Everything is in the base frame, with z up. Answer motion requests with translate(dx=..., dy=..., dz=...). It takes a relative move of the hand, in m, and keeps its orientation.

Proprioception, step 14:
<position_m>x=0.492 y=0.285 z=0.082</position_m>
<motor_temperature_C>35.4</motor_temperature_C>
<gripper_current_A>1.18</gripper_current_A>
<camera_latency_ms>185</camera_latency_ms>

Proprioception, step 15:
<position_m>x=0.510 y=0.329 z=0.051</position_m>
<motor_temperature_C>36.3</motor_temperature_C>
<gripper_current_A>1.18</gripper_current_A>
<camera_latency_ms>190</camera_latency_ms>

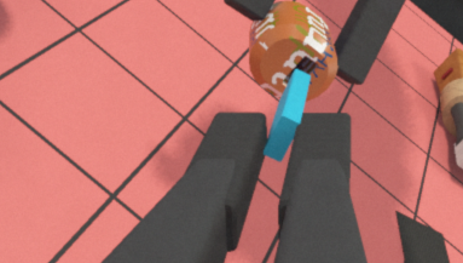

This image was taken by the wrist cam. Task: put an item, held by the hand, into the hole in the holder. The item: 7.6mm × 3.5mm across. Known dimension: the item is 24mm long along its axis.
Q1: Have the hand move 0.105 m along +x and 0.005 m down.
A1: translate(dx=0.105, dy=0.000, dz=-0.005)
